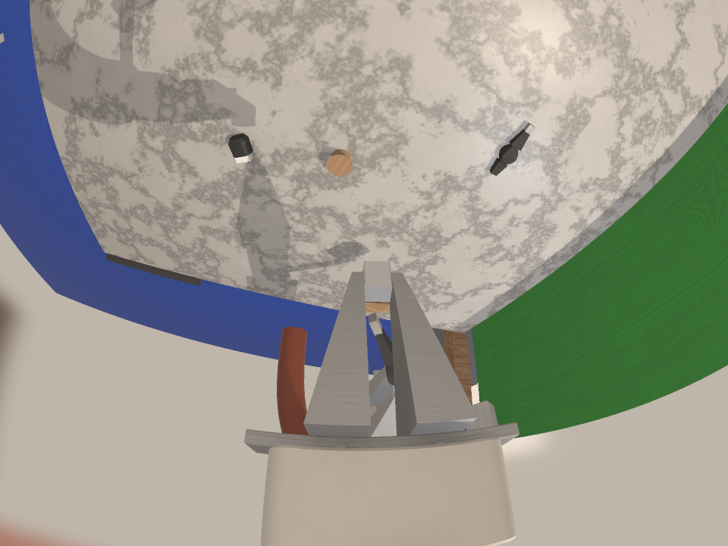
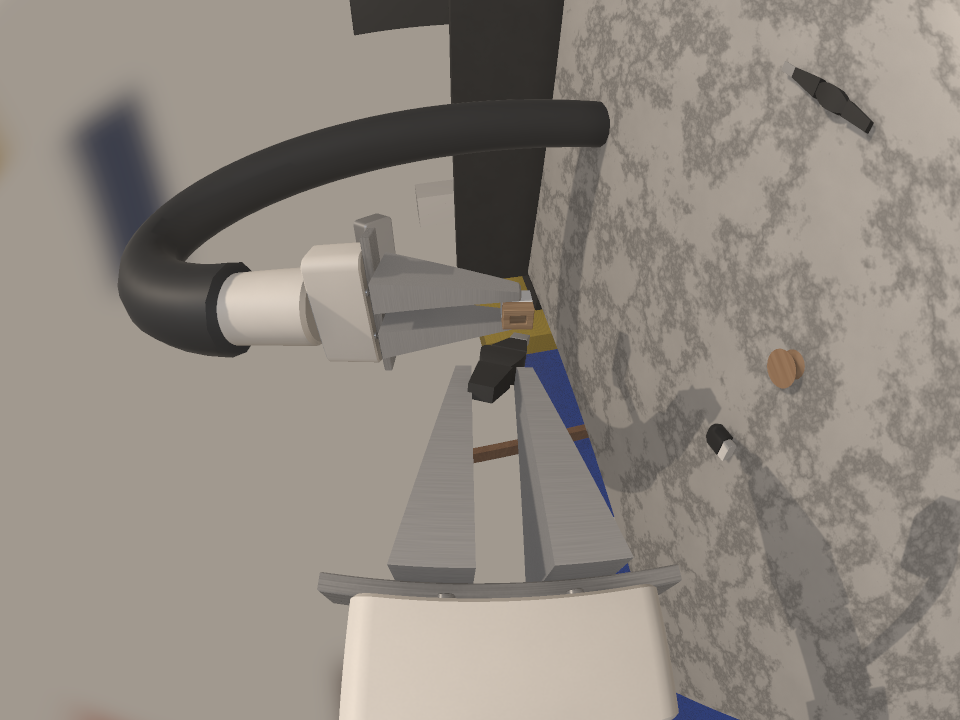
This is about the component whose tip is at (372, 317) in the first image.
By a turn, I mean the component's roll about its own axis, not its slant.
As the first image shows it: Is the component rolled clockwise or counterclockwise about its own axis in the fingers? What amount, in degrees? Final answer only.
3.8 deg counterclockwise
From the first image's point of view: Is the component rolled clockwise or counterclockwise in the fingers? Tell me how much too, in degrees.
3.8 deg counterclockwise
